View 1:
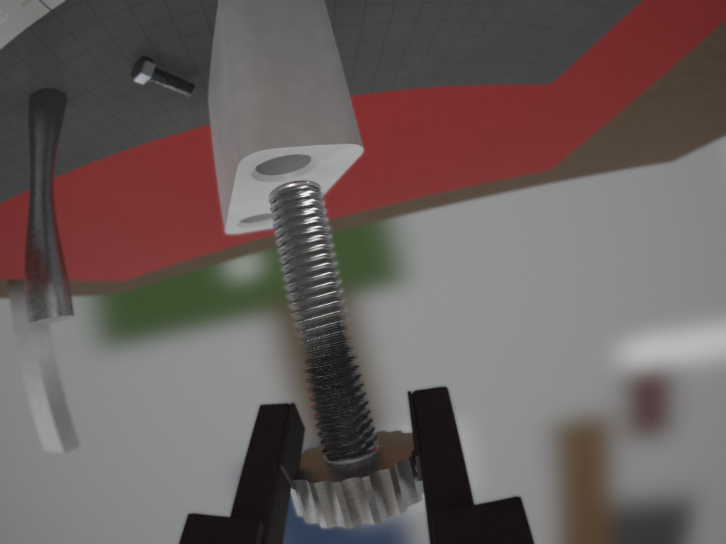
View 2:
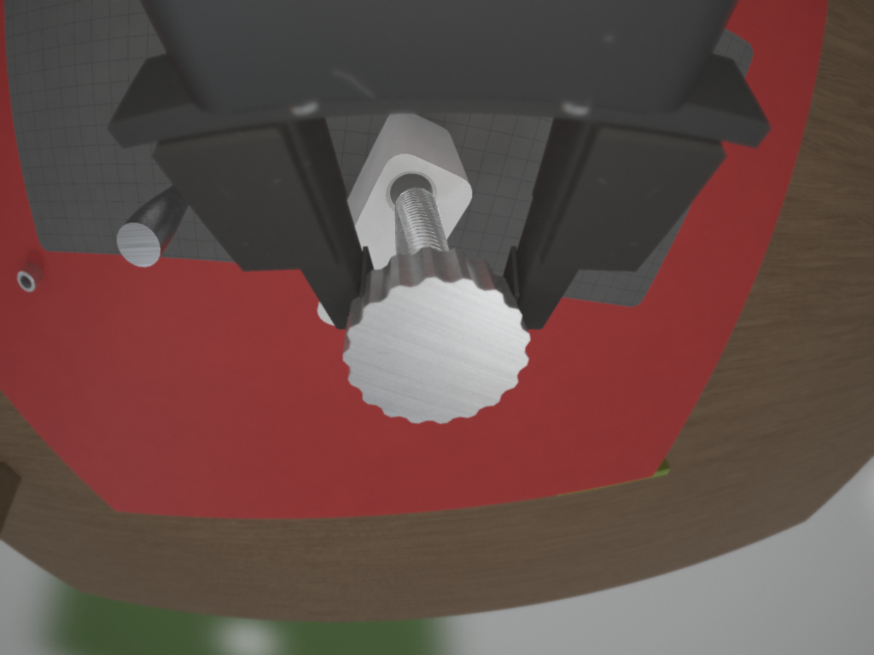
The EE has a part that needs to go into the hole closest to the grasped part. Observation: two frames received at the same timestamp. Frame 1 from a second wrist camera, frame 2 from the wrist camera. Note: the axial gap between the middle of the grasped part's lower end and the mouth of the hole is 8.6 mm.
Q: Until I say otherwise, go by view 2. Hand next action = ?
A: Swing the part's tail end 5° away from the camera, pivoting on its tip. Shift the part 1.4 mm left and 2.6 mm towards the camera. Then guide it straight in.
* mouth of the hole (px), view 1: x=284, y=169
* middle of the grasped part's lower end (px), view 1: x=294, y=191
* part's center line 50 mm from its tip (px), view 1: x=322, y=329
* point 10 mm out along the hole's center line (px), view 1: x=289, y=194
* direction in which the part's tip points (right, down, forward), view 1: [-0.22, -0.97, 0.13]
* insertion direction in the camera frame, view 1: [-0.22, -0.97, 0.04]
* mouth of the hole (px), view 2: x=411, y=194
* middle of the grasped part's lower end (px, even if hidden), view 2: x=415, y=206
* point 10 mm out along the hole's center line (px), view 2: x=412, y=203
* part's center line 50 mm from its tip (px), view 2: x=422, y=253
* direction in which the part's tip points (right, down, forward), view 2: [-0.10, -0.59, 0.80]
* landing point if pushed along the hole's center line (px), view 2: x=415, y=199
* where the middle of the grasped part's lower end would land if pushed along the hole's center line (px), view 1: x=290, y=169
